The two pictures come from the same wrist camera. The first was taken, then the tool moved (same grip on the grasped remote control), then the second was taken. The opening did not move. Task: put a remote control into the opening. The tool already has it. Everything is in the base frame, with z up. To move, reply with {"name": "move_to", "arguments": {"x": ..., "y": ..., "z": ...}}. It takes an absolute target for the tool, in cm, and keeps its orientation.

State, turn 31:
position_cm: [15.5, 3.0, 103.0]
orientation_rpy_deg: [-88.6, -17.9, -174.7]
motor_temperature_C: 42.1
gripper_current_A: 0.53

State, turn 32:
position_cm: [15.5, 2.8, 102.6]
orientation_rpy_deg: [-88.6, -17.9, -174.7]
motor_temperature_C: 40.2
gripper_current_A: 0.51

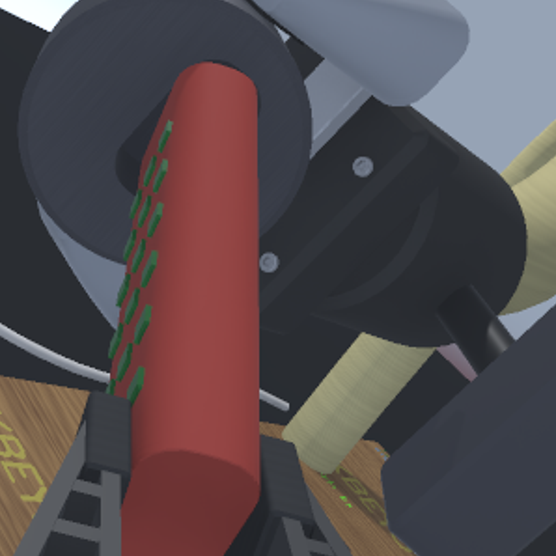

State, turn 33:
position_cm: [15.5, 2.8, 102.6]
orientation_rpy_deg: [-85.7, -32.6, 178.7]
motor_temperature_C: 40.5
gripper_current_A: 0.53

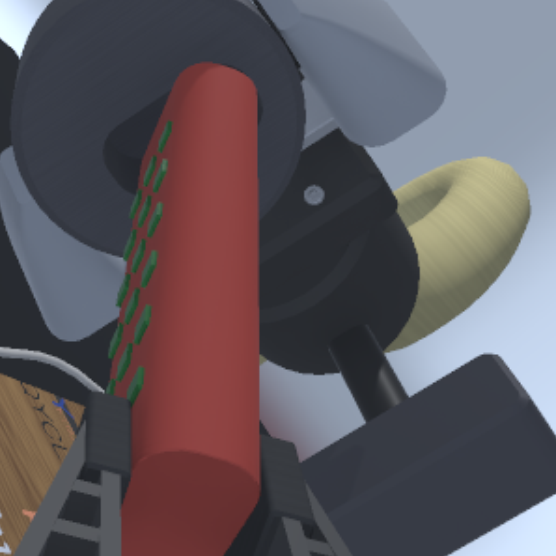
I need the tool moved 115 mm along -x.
{"name": "move_to", "arguments": {"x": 4.0, "y": 2.8, "z": 102.6}}
